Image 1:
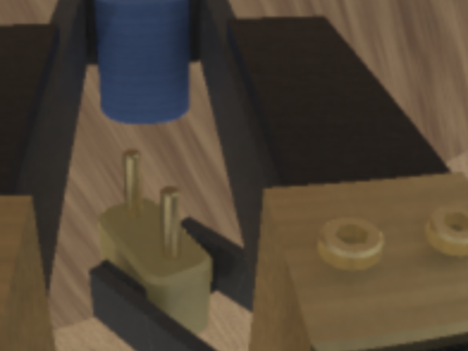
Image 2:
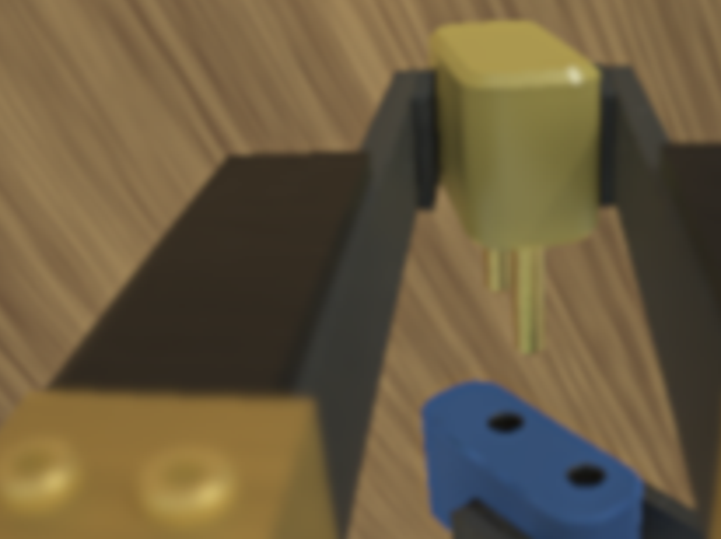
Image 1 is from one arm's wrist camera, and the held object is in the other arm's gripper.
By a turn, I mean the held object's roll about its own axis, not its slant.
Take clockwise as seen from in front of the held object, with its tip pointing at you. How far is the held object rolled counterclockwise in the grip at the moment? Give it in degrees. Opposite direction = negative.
-13.6

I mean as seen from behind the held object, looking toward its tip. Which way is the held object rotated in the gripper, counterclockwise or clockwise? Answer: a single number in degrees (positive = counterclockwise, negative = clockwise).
13.6

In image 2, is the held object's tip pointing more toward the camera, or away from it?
Away
